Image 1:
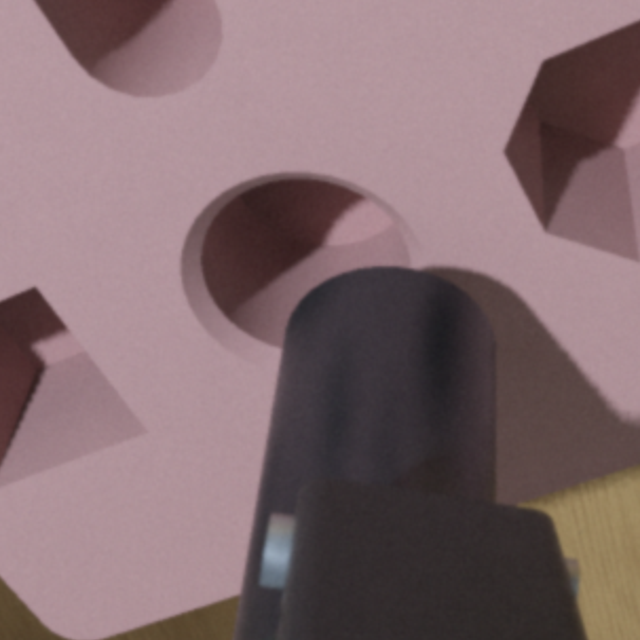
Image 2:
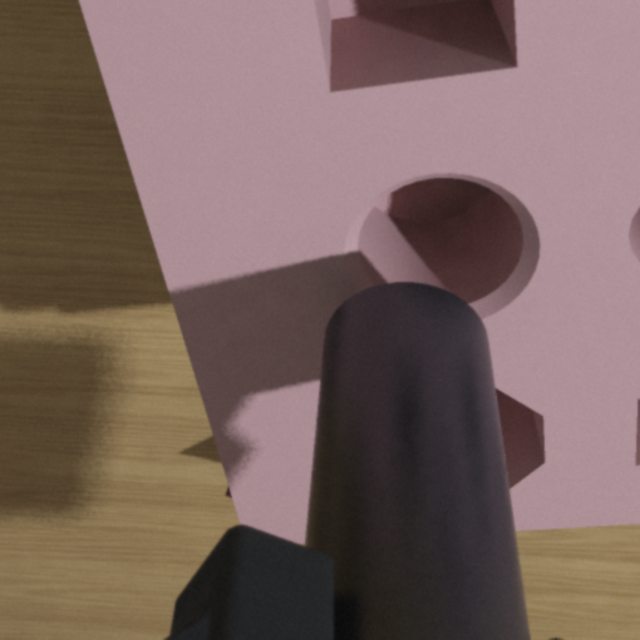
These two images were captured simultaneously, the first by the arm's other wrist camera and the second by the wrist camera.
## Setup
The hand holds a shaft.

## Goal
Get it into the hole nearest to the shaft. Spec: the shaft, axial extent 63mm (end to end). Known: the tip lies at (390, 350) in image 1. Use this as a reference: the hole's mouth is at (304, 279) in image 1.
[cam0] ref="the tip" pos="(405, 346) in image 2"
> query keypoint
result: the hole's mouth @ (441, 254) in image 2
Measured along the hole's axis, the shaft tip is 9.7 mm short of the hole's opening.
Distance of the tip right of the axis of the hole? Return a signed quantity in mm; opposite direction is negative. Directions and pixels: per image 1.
10.4

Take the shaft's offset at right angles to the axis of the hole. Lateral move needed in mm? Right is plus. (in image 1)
-10.4 mm

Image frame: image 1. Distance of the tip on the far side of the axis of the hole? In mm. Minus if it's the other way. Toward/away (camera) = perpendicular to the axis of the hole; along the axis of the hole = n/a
1.0

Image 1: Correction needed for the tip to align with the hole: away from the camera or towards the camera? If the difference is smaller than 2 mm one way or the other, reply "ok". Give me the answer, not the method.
ok

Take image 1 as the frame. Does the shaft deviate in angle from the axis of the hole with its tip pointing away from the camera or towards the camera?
Towards

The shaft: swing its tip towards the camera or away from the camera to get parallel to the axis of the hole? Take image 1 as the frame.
Away
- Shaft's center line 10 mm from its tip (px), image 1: (384, 413)
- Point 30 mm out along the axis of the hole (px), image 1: (273, 457)
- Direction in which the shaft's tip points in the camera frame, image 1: [0.05, -0.65, 0.76]
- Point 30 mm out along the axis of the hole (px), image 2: (466, 411)
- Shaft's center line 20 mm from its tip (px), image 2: (407, 458)
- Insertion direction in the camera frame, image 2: [0.07, -0.52, 0.85]
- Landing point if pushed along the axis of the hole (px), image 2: (401, 301)
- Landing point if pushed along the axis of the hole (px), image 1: (394, 298)

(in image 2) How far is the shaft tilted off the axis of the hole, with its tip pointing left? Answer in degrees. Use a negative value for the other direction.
-3

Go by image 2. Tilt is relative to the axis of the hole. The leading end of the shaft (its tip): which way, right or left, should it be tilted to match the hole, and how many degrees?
Left, 3°
